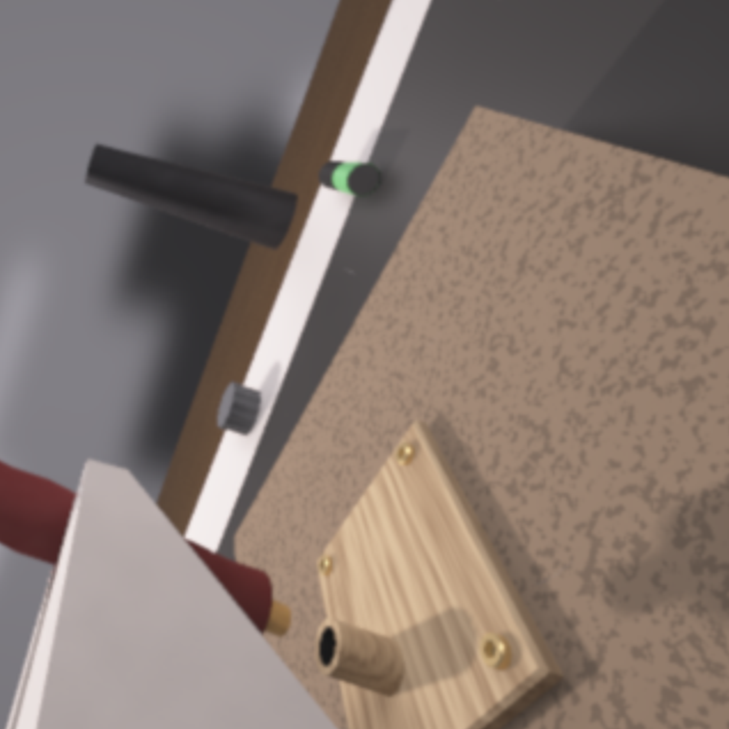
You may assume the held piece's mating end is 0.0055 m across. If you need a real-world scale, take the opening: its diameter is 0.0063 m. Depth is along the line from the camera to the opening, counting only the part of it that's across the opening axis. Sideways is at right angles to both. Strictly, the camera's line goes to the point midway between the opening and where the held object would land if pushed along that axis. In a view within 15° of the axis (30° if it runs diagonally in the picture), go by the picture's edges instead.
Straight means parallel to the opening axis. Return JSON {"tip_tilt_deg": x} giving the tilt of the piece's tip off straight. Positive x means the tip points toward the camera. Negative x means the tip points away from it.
{"tip_tilt_deg": -8}
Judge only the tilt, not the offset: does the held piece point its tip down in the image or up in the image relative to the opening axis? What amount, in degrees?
Down, 4°
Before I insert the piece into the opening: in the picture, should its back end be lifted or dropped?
Dropped
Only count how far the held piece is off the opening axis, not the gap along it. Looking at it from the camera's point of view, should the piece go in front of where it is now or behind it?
behind
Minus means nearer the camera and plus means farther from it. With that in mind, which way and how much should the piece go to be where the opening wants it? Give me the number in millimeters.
+3.5 mm
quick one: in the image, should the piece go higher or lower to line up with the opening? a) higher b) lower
b
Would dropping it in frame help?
Yes
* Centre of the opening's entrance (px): (327, 645)
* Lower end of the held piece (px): (283, 620)
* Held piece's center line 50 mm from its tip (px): (25, 511)
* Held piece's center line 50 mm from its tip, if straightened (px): (17, 531)
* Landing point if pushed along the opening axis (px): (337, 639)
